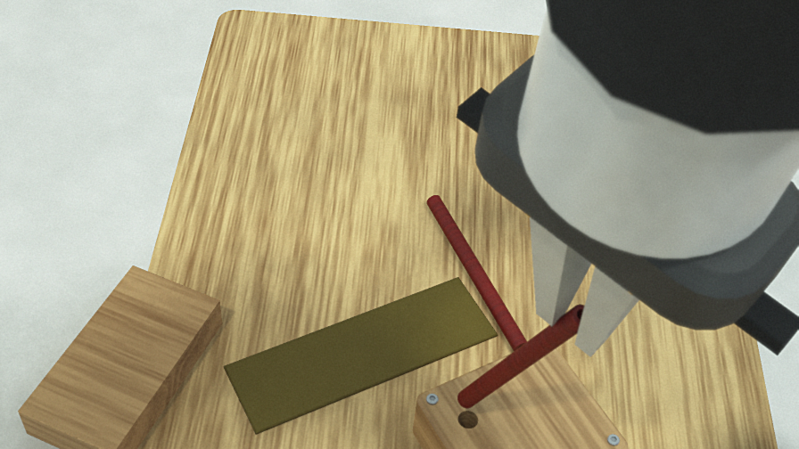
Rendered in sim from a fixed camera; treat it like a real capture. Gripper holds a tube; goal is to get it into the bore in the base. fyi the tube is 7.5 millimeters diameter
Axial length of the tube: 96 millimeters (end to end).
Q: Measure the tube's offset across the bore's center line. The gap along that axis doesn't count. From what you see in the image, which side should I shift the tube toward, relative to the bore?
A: The right
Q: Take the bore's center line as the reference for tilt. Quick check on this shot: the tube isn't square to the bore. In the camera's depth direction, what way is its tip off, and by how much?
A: Away from the camera, 10°
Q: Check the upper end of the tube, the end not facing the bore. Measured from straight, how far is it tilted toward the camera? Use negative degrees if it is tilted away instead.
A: 10°
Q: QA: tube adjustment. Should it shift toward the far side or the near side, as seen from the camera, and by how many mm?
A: Near side, 1.3 mm
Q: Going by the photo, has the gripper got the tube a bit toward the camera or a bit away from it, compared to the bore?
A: A bit away from the camera, 1.3 mm.
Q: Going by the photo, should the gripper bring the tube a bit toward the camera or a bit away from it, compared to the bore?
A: A bit toward the camera, 1.3 mm.
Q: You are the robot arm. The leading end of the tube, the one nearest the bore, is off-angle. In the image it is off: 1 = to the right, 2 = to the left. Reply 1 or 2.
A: 2
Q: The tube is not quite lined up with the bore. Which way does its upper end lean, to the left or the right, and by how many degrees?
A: To the right, 19°
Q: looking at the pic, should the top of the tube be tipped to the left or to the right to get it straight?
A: left
